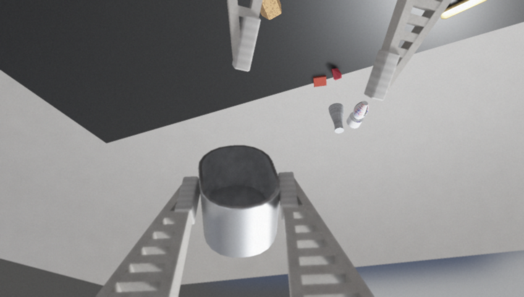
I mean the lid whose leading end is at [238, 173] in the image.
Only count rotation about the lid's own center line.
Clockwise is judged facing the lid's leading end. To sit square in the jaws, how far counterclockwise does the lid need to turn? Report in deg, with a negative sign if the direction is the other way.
-11
